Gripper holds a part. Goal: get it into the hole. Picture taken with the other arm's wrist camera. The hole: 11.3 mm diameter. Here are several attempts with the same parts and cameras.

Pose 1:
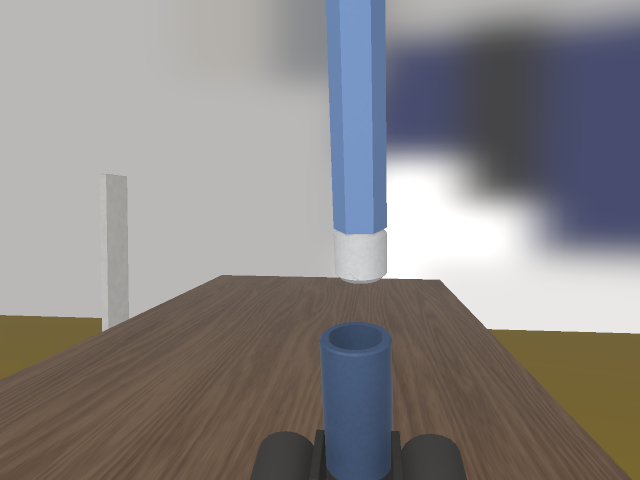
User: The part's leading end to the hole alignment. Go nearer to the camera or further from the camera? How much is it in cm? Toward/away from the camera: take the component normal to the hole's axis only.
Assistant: further, 0.2 cm

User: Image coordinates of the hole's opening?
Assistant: (355, 336)

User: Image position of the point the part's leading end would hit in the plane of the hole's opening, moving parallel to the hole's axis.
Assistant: (362, 340)

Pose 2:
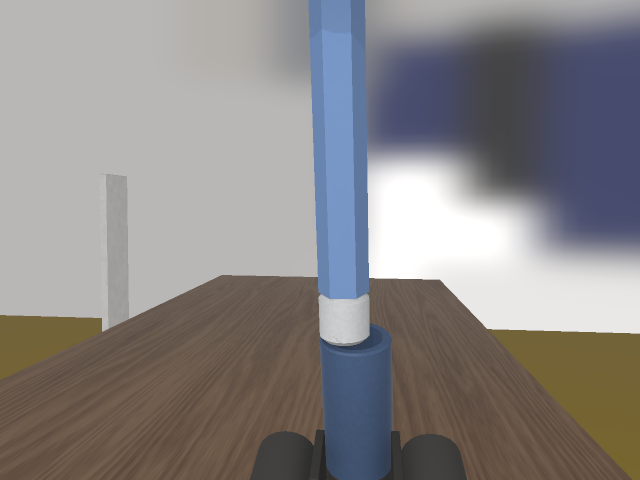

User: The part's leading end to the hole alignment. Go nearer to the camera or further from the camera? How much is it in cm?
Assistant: further, 0.1 cm

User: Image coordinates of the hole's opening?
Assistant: (355, 336)

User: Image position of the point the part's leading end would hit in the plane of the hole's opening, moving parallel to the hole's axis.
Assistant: (344, 340)

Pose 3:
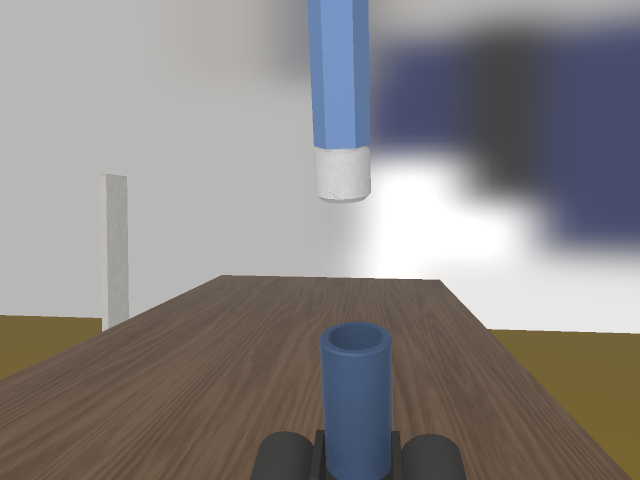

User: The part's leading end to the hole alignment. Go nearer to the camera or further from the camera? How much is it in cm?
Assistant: further, 0.3 cm

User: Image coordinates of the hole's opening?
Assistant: (355, 336)

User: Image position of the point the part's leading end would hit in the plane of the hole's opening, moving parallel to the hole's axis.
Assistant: (347, 343)

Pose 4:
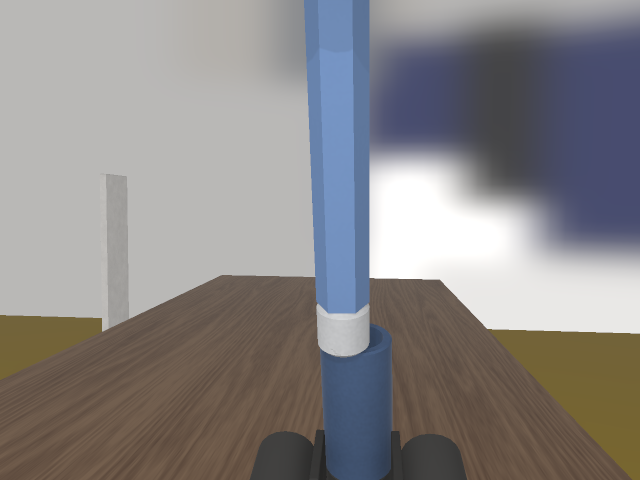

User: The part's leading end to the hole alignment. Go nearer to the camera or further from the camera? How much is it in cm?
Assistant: further, 0.5 cm

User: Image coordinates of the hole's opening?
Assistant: (355, 336)

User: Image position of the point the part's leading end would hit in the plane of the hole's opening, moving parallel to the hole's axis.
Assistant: (343, 347)

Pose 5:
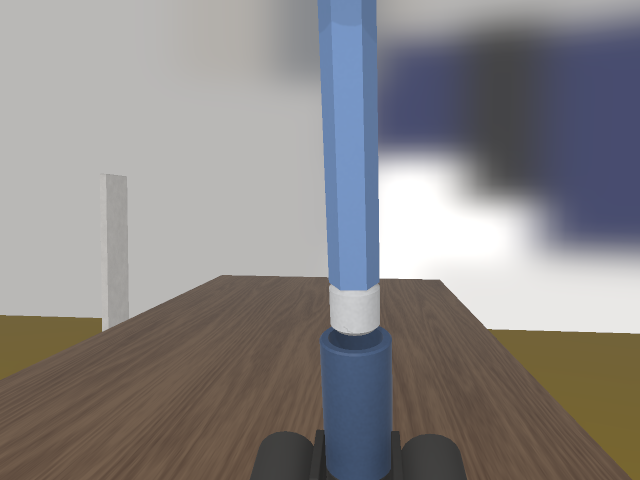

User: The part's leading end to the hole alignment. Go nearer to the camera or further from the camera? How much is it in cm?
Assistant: 0.0 cm

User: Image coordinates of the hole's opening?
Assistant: (355, 336)

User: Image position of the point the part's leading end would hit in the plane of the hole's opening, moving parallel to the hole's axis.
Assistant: (355, 336)

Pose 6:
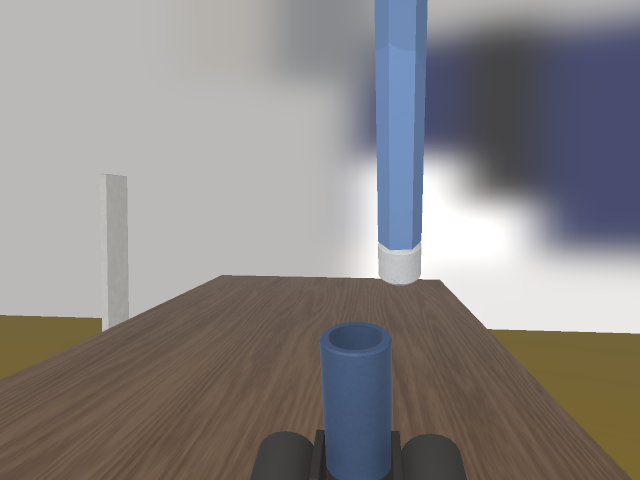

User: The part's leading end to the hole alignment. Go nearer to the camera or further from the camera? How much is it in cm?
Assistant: nearer, 2.3 cm

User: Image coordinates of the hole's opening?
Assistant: (355, 336)

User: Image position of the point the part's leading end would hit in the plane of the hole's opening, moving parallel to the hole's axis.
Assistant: (399, 294)

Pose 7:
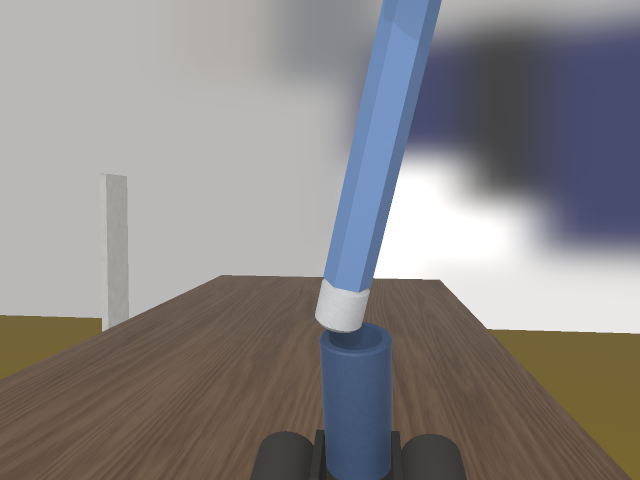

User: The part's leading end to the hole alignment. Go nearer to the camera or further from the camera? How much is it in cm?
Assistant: nearer, 0.4 cm

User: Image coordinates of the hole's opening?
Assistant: (355, 336)

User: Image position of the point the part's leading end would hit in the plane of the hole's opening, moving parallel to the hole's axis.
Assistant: (337, 328)

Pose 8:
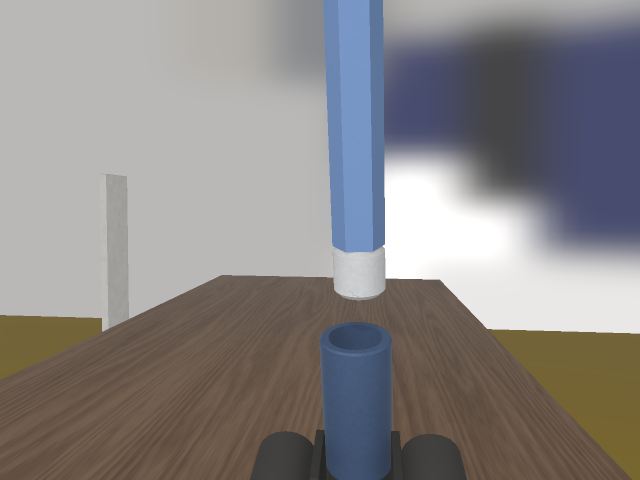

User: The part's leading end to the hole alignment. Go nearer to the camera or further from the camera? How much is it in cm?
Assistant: further, 0.1 cm

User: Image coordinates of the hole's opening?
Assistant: (355, 336)

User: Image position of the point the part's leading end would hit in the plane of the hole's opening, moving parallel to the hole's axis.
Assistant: (360, 340)
